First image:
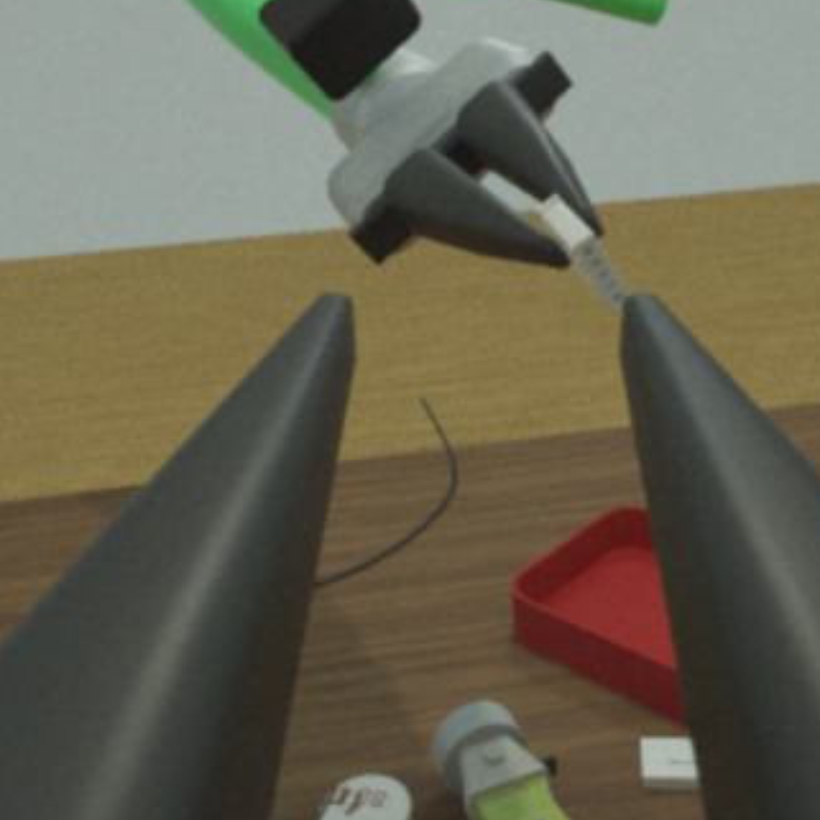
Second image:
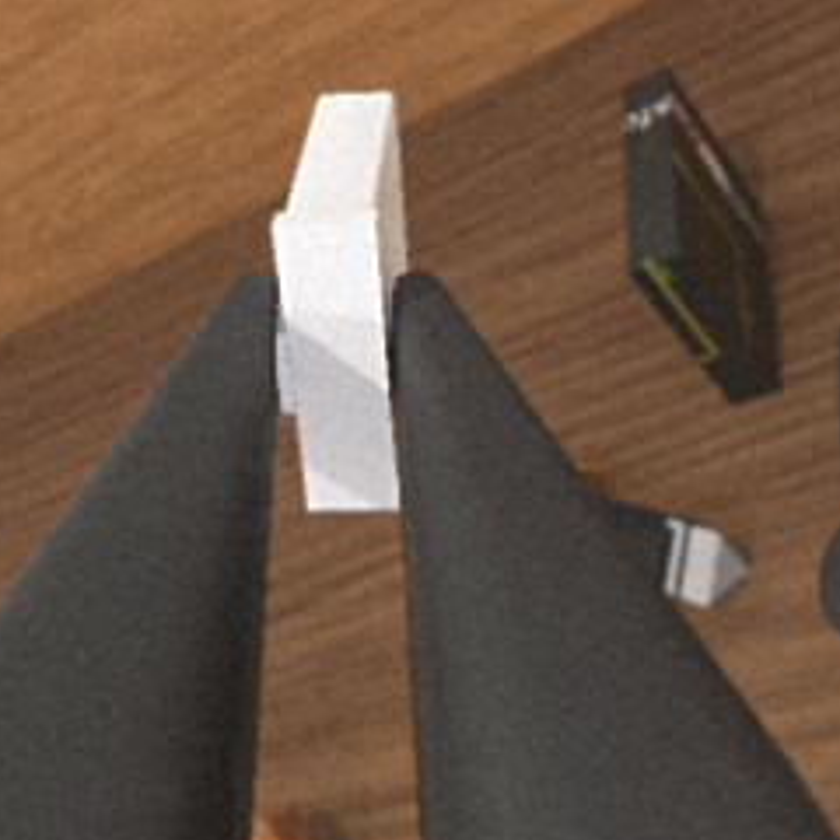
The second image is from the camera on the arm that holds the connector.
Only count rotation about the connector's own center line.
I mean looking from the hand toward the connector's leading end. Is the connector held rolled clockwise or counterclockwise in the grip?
counterclockwise
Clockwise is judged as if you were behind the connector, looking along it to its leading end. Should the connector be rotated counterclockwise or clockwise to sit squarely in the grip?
clockwise
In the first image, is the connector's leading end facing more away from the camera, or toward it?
toward
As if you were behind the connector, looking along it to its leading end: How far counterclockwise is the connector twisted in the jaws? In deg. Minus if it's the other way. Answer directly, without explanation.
5.1
